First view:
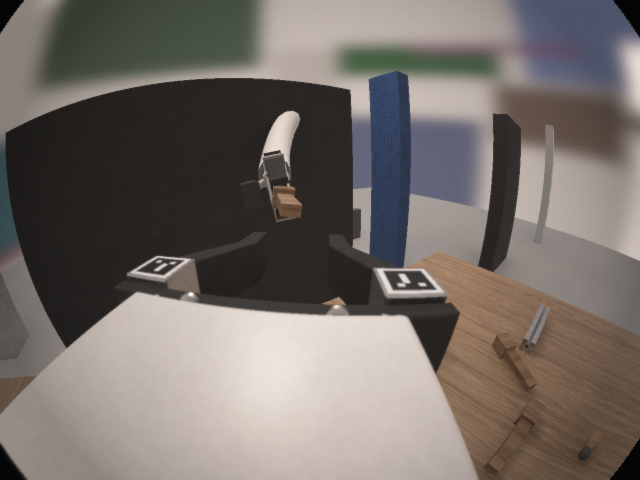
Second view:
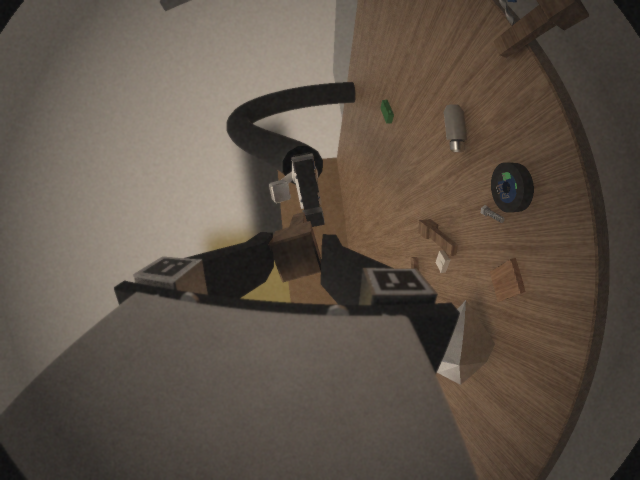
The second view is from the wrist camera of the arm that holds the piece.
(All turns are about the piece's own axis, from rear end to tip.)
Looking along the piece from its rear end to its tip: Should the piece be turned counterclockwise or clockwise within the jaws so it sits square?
clockwise
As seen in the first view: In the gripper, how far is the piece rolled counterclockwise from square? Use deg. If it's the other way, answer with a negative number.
-17
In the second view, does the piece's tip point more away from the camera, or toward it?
away
